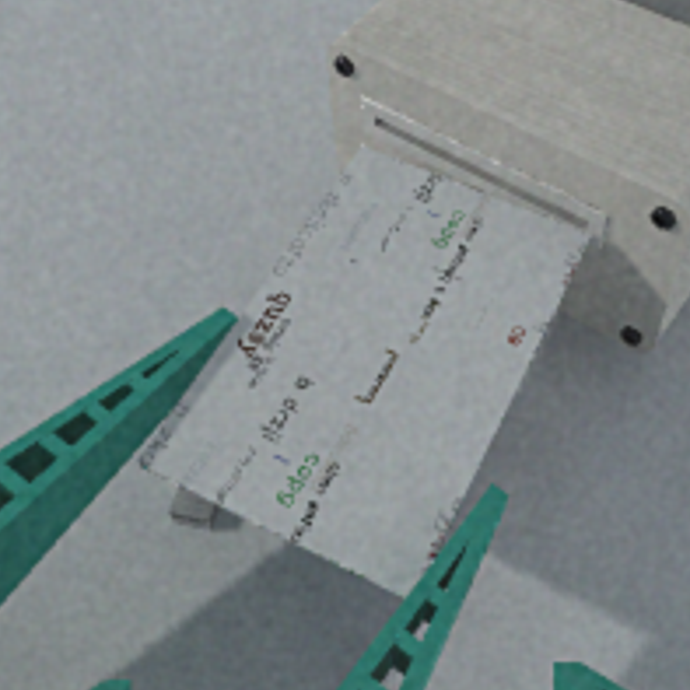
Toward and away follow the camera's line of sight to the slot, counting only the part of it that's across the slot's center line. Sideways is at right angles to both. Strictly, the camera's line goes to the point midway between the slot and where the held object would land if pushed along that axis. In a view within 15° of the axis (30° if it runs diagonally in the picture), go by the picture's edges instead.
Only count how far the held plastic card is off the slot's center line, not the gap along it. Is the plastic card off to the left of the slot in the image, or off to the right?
It's off to the right.

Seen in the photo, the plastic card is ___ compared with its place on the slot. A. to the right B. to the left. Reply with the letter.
A

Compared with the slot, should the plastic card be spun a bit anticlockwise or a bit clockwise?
anticlockwise

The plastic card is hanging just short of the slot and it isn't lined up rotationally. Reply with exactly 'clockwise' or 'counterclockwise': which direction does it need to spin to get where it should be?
counterclockwise

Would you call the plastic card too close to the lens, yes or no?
Yes

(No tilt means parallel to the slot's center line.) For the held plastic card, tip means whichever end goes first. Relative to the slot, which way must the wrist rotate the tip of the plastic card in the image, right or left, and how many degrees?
Right, 9 degrees

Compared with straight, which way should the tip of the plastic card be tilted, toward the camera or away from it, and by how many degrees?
Toward the camera, 4°
